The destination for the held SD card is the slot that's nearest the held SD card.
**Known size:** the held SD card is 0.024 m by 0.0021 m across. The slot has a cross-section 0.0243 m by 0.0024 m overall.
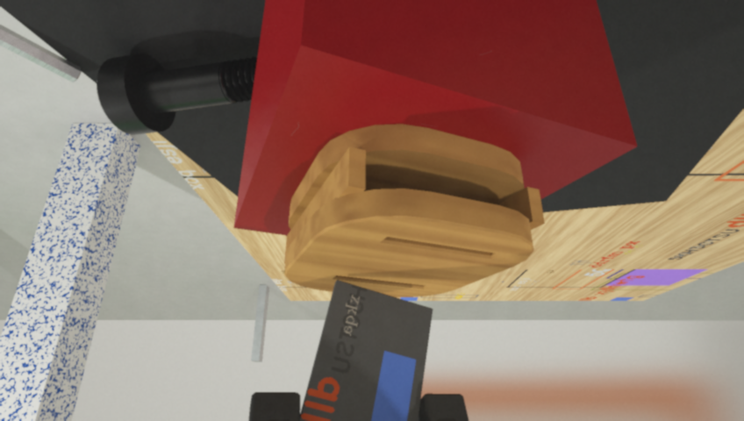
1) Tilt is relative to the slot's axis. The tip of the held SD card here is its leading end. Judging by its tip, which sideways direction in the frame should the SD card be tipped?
Left
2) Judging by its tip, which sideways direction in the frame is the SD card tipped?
Right
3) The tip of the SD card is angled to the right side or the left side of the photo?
It is angled to the right side.
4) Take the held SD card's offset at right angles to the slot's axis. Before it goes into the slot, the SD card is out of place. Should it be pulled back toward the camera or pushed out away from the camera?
Pushed out
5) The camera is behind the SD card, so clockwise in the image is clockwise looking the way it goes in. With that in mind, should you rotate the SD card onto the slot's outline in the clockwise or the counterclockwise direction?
Rotate it in the clockwise direction.
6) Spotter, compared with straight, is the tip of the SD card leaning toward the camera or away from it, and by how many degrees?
Away from the camera, 8°
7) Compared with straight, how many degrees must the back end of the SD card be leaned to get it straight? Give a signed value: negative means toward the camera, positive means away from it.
+8°
